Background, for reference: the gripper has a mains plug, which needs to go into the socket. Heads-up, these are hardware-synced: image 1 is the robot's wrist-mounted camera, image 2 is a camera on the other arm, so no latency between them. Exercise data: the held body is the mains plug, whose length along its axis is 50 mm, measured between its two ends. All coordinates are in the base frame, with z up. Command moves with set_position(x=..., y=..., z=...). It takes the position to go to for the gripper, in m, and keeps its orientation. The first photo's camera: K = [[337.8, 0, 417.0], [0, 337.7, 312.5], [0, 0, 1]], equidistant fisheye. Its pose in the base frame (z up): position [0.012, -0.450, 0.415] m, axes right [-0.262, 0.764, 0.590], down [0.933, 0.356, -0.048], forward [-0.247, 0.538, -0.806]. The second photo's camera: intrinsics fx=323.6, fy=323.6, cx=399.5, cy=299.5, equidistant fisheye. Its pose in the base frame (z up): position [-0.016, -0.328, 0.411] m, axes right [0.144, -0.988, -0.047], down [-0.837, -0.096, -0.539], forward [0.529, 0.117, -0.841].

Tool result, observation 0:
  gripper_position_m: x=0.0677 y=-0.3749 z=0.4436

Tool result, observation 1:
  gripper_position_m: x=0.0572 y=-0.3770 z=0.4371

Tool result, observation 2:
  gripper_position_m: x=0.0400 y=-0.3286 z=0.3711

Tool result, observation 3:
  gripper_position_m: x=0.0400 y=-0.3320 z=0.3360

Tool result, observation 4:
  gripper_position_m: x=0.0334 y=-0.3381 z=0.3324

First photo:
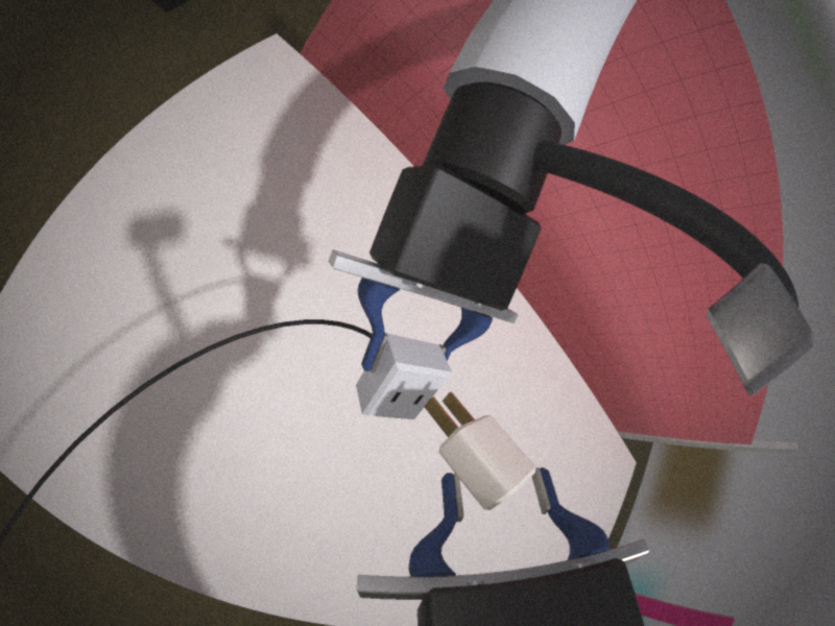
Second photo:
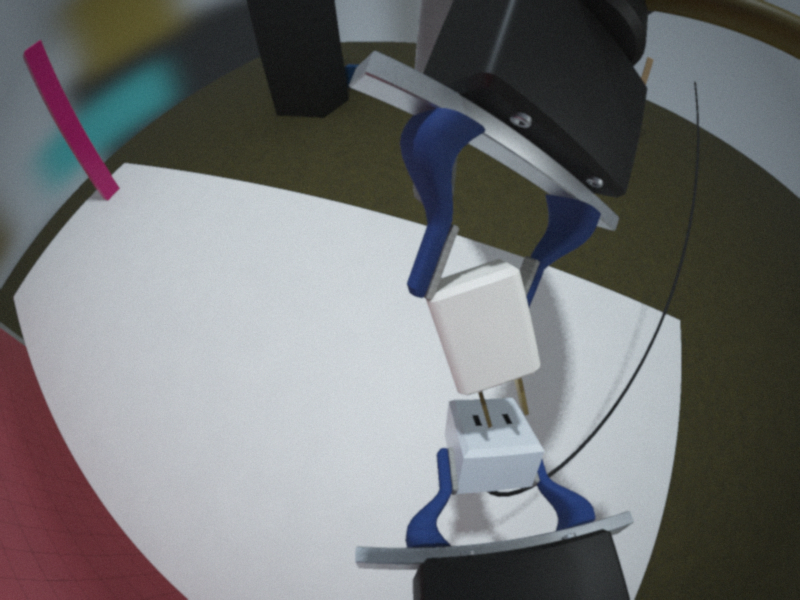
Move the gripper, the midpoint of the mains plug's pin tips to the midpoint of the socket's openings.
set_position(x=0.0369, y=-0.3377, z=0.3107)

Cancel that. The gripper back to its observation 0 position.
set_position(x=0.0677, y=-0.3749, z=0.4436)

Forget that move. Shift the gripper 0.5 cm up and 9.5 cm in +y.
set_position(x=0.0334, y=-0.2431, z=0.3374)
